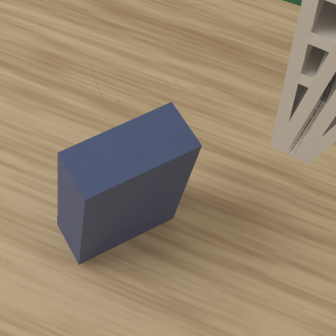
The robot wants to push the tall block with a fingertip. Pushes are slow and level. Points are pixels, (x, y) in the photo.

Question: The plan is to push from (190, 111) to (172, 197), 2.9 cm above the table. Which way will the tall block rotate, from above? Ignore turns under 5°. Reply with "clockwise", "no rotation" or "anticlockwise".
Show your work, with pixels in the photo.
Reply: In the photo, it goes mostly down.
The center of mass is at (121, 189). Projected to the push's height, it's at (119, 200).
The push's line passes right of the center of mass.
Pushing down, right of the center of mass, turns it clockwise.
Answer: clockwise
